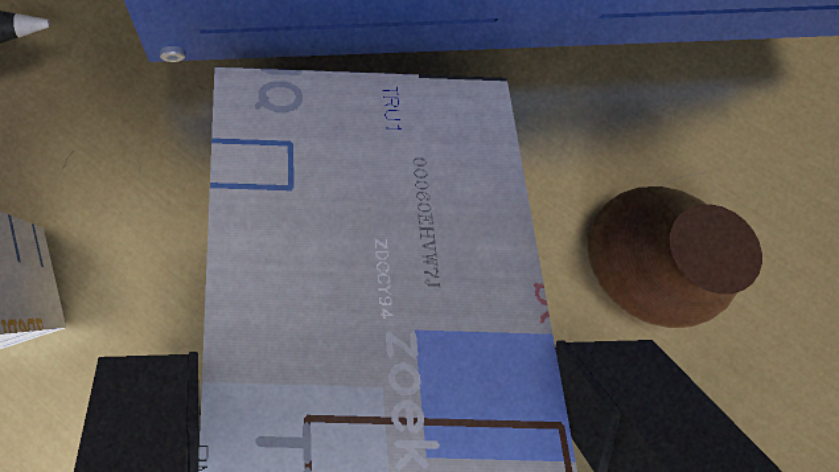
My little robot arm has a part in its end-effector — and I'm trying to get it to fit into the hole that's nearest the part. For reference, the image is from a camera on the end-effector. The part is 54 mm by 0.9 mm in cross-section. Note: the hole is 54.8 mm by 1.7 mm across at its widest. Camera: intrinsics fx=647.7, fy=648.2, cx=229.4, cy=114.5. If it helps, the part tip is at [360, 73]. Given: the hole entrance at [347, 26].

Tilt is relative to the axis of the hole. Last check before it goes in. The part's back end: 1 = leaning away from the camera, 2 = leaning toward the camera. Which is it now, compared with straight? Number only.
2
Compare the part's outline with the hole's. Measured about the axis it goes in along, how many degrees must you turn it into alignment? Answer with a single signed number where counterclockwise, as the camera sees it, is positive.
+4 degrees
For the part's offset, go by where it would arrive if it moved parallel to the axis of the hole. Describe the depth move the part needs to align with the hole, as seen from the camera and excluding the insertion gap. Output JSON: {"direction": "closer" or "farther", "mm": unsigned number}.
{"direction": "closer", "mm": 2.6}
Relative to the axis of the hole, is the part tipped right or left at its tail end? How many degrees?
Left, 1 degree
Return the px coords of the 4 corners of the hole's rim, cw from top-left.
[203, 29], [495, 18], [491, 22], [203, 33]
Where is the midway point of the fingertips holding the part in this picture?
[375, 374]
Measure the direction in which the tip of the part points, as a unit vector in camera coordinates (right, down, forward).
[0.03, -0.90, 0.43]
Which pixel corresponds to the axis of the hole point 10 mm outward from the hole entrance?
[352, 76]
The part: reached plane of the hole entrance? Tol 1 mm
No
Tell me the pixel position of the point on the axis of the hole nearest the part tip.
[351, 69]
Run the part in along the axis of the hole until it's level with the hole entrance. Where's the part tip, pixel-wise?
[356, 30]
